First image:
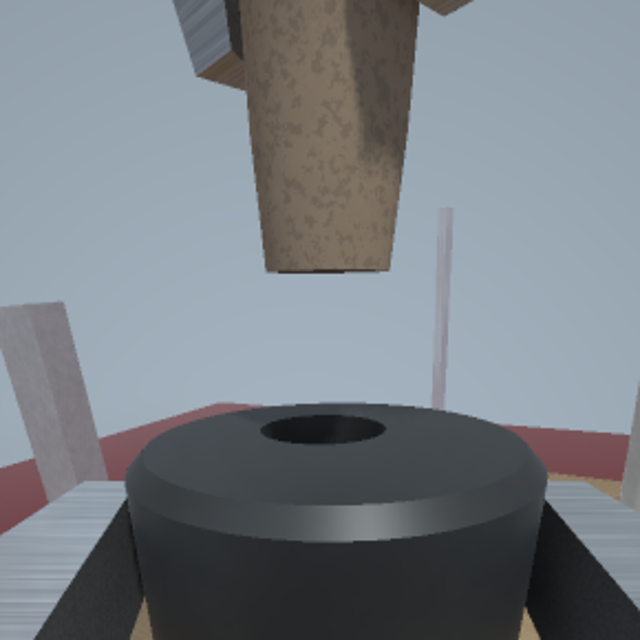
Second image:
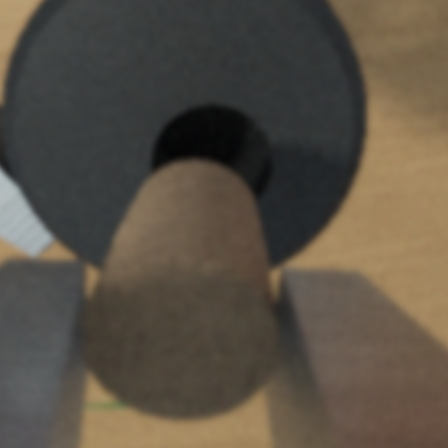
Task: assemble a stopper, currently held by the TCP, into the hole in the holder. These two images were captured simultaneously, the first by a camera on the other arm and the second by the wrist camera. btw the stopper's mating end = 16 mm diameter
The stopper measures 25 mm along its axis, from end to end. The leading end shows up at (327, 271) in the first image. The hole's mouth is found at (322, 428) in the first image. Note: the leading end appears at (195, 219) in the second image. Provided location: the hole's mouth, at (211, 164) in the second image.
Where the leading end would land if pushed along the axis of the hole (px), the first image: (328, 430)
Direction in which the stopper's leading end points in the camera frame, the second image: [0.10, -0.55, 0.83]
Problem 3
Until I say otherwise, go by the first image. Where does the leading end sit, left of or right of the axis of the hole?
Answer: Right
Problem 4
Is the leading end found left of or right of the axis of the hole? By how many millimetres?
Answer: Right, 0.7 mm
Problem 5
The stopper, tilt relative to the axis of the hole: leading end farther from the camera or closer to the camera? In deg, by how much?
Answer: Farther, 1 degree
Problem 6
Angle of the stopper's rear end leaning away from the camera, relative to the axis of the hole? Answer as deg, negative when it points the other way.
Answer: -1
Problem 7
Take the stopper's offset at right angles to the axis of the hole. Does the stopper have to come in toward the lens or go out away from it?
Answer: out
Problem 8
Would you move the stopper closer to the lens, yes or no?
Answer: No
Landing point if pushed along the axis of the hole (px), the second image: (200, 160)
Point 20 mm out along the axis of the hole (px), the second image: (207, 232)
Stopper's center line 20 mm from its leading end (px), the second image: (182, 315)
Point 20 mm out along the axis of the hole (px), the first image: (321, 252)
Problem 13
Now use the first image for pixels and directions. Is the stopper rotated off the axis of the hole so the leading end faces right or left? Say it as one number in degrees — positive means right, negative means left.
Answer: -1
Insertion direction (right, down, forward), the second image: [0.08, -0.55, 0.83]
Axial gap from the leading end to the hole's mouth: 18.0 mm
